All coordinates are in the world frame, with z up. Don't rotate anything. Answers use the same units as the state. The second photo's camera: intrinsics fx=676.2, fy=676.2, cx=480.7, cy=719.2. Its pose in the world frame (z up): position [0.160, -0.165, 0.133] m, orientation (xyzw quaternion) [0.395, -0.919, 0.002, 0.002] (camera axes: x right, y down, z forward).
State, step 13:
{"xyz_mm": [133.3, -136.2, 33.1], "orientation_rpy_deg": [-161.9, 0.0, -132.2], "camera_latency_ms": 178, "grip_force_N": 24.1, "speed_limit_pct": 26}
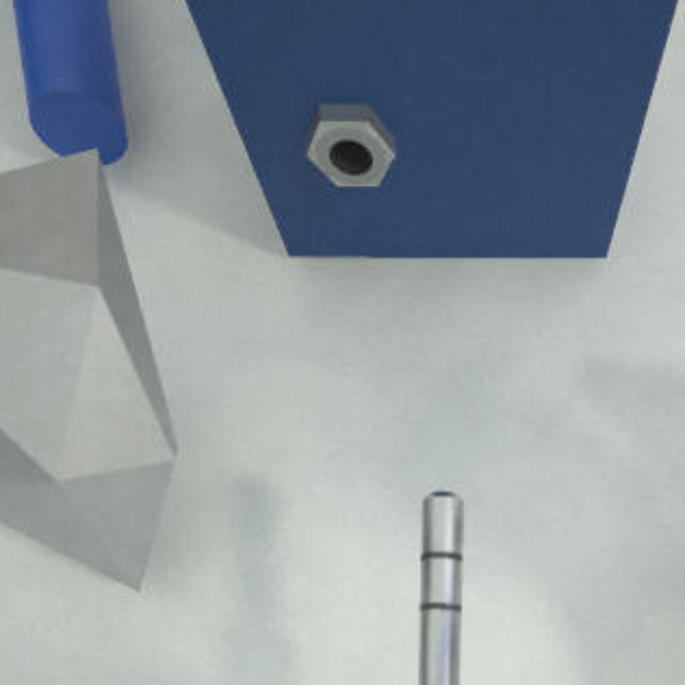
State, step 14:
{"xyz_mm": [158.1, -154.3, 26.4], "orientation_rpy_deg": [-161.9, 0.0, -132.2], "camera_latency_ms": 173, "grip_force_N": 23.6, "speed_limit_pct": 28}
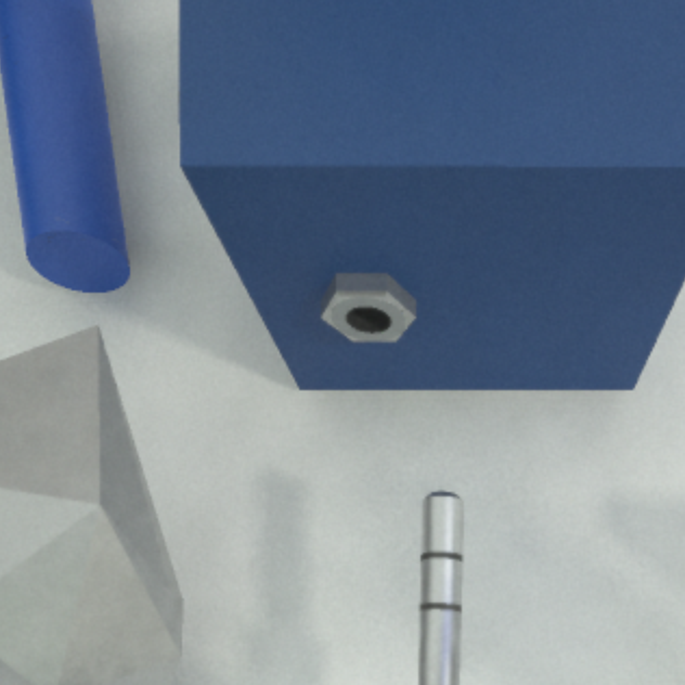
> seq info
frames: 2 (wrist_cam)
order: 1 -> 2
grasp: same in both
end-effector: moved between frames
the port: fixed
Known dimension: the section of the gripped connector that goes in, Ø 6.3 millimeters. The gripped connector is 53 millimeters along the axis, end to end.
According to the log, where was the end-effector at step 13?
[133.3, -136.2, 33.1]
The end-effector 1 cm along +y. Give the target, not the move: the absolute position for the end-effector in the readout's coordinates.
[158.1, -144.3, 26.4]
